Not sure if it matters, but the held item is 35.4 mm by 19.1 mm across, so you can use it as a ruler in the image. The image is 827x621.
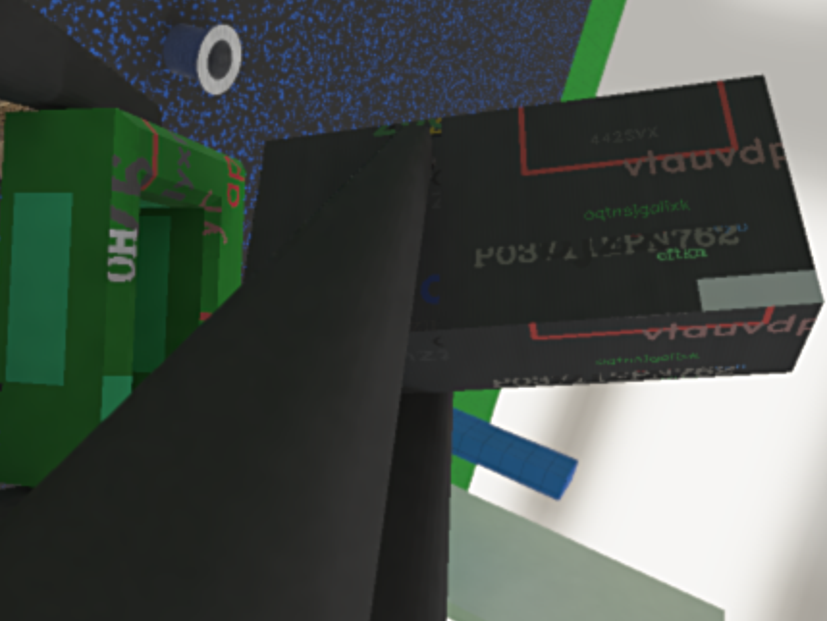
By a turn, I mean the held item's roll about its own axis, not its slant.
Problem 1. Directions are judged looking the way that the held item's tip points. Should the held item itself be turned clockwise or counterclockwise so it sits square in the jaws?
Clockwise

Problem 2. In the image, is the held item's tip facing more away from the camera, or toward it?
Away

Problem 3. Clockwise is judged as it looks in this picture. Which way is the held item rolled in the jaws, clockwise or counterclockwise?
Counterclockwise

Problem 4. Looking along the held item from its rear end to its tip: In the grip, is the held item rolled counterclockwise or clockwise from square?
Counterclockwise
